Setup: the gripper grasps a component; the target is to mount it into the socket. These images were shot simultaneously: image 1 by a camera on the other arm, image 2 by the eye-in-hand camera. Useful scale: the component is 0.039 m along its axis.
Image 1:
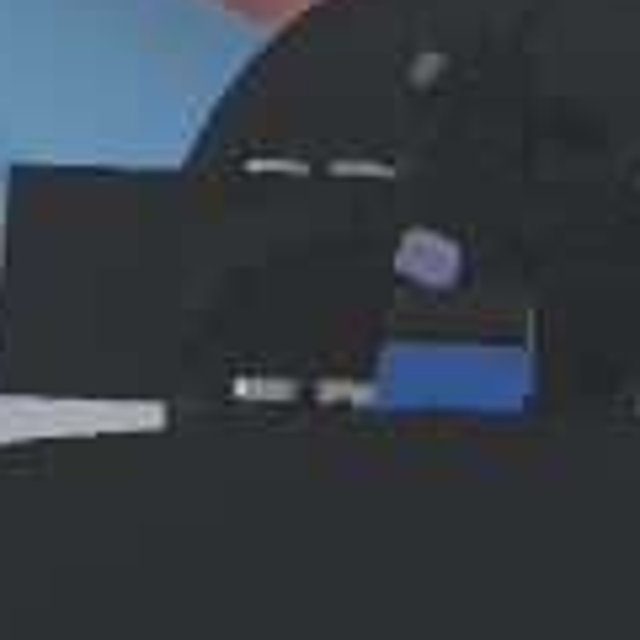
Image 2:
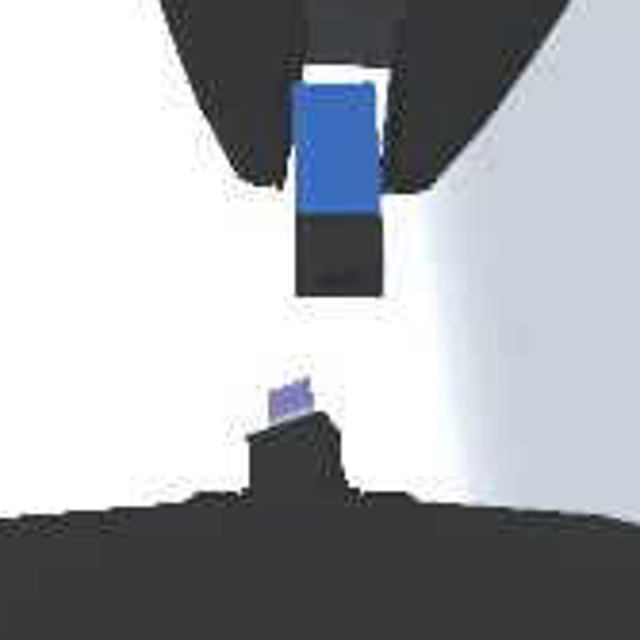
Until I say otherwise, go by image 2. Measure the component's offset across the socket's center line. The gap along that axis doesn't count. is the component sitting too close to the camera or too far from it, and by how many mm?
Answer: too close to the camera, 4.7 mm

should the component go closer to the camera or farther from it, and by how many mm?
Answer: farther from the camera, 4.7 mm

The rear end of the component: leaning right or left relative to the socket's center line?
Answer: Right

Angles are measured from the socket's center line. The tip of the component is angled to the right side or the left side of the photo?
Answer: It is angled to the left side.

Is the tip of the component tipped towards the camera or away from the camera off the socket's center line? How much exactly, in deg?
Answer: 1° away

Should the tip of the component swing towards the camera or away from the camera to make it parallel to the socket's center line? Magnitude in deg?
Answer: 1° towards

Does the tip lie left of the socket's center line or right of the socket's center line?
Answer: Left

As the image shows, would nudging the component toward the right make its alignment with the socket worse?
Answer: No

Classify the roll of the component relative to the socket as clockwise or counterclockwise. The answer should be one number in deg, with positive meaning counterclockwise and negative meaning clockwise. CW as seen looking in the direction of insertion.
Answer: +25

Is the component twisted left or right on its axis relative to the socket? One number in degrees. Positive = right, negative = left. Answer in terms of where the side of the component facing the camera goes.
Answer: -25
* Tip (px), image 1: (423, 274)
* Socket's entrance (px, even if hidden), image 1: (466, 324)
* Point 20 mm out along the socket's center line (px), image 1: (493, 178)
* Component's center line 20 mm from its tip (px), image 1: (468, 152)
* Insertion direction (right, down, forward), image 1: [-0.10, 0.33, -0.94]
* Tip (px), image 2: (290, 387)
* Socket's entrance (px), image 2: (339, 280)
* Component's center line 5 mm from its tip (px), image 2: (294, 437)
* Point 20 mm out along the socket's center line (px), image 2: (344, 470)
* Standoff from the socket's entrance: 15.2 mm
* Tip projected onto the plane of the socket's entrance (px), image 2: (290, 244)
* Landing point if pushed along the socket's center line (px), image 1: (395, 393)

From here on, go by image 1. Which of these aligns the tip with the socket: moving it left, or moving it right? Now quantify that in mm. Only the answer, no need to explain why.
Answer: 3.2 mm right

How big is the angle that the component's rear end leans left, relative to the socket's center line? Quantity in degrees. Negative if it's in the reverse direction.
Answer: -3

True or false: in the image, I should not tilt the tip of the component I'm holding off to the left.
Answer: True
